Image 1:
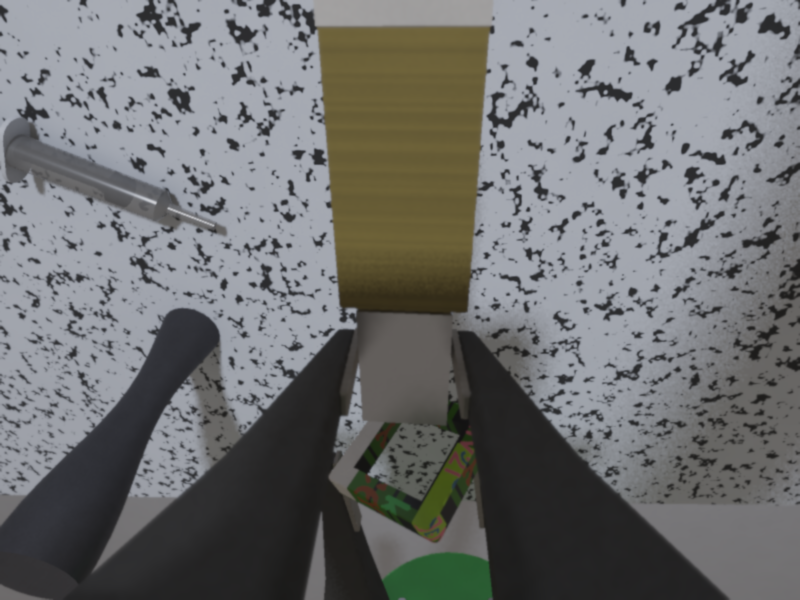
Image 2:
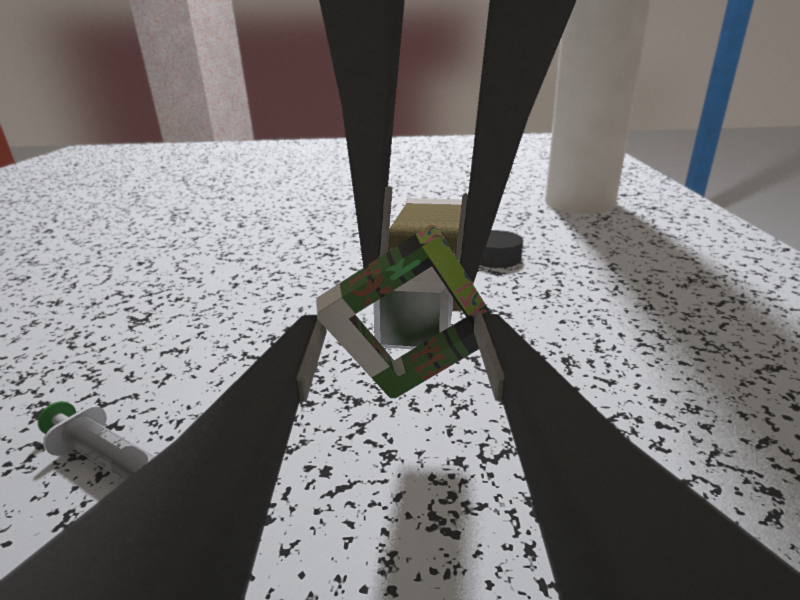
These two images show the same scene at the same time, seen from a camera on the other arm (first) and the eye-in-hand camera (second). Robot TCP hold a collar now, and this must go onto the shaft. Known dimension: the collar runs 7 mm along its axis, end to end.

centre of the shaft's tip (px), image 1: [407, 400]
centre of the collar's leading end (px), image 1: [408, 446]
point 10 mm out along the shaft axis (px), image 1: [406, 430]
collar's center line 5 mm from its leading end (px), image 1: [415, 457]
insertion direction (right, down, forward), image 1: [0.00, -0.85, -0.52]
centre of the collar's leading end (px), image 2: [408, 309]
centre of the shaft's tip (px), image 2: [409, 319]
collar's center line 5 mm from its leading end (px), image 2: [413, 321]
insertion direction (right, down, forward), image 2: [0.15, -0.38, 0.91]
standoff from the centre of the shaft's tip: 9 mm
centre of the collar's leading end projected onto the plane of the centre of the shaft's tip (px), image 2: [413, 295]
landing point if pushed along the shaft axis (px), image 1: [409, 420]

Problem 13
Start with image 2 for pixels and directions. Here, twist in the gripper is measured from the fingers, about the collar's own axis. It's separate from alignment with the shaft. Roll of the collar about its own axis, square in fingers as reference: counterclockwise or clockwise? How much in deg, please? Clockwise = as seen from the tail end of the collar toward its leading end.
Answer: 31.1 degrees counterclockwise

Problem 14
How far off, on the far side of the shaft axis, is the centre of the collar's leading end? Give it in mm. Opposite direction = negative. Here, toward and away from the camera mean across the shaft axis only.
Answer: -7

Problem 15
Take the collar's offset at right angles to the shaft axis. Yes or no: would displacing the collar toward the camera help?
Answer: No

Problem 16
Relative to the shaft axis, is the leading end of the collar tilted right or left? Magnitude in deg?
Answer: 20.6 degrees left

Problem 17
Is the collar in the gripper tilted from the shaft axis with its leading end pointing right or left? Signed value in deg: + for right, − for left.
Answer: -20.6

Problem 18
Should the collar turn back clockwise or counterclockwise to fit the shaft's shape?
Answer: clockwise

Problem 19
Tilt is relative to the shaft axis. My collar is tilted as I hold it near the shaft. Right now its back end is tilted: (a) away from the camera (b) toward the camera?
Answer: a

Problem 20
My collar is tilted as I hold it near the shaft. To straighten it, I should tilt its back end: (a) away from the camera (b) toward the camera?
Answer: b

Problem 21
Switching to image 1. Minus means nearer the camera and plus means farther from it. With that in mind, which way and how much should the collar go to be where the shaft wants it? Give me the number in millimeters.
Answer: +7 mm

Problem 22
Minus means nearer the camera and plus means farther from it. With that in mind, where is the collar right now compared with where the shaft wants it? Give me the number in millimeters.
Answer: -7 mm
